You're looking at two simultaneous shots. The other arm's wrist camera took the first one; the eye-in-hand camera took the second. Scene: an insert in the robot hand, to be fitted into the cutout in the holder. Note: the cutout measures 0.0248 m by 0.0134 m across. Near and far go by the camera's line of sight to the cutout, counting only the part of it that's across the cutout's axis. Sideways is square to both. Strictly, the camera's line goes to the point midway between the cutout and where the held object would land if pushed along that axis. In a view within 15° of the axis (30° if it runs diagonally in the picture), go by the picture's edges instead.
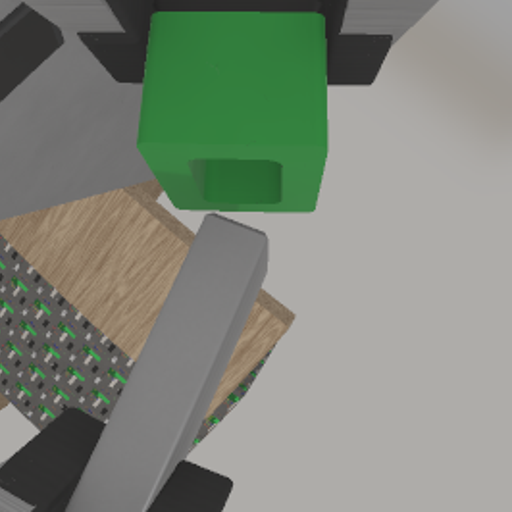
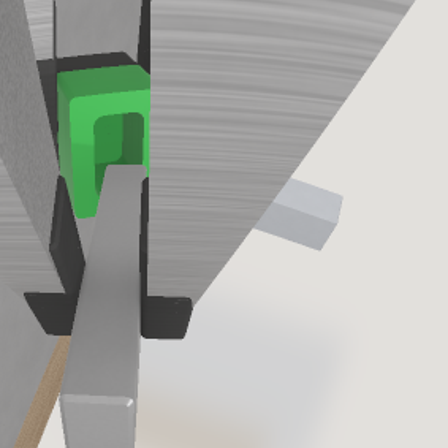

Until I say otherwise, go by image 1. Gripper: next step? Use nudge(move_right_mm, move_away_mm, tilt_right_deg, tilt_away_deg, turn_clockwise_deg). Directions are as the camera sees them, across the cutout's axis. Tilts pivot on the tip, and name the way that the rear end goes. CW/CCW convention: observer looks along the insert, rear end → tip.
nudge(-0.6, -9.8, 21, 5, 0)
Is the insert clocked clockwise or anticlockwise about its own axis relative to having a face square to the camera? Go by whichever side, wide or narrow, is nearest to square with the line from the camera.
Anticlockwise
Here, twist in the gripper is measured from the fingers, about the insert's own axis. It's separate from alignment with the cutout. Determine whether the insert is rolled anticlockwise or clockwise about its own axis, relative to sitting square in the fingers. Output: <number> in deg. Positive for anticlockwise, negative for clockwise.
0
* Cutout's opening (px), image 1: [238, 184]
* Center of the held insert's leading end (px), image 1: [240, 241]
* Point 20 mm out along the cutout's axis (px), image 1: [234, 312]
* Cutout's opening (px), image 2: [119, 156]
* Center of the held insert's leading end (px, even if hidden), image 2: [126, 200]
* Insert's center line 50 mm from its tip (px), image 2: [112, 324]
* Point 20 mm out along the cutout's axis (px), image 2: [143, 195]
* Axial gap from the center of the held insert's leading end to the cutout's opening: 7.2 mm
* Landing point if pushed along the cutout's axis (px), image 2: [118, 187]
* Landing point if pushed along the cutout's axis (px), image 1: [242, 200]
